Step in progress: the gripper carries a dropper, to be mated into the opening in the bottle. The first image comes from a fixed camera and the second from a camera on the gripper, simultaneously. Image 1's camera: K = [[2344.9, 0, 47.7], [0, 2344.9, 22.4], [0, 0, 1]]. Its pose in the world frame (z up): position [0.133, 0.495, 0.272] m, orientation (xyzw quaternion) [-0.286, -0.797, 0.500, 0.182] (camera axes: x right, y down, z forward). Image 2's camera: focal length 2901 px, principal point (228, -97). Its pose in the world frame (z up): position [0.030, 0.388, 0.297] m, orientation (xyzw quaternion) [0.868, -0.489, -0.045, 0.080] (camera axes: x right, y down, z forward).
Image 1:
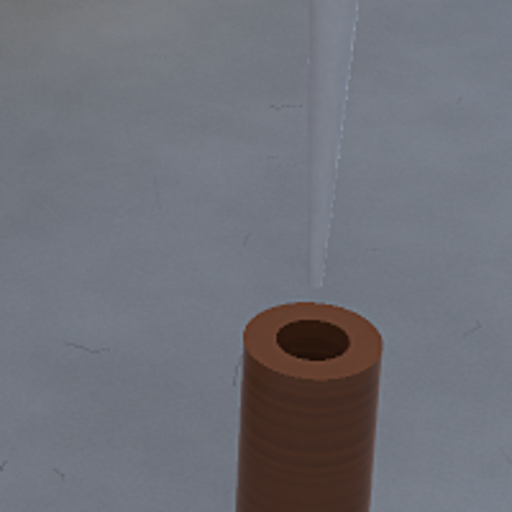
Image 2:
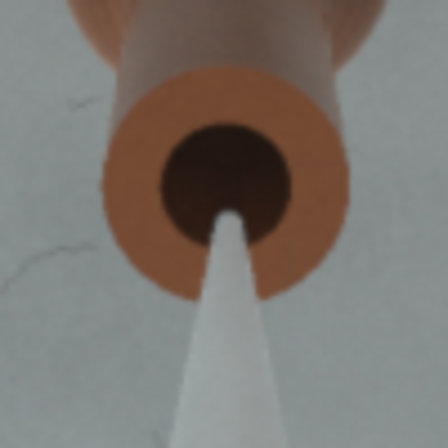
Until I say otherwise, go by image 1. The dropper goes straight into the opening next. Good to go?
Yes. It's lined up and straight, so guide it straight in.
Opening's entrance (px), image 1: (312, 340)
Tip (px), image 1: (315, 283)
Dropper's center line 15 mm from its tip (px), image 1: (324, 144)
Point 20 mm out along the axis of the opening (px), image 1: (324, 157)
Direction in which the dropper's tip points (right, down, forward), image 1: [0.00, 0.90, 0.43]
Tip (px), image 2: (228, 224)
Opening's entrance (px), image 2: (225, 186)
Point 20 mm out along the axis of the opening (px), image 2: (225, 305)
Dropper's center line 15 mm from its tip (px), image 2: (228, 318)
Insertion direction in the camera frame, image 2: [0.00, -0.18, 0.98]
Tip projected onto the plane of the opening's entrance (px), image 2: (228, 190)
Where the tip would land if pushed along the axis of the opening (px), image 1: (311, 338)
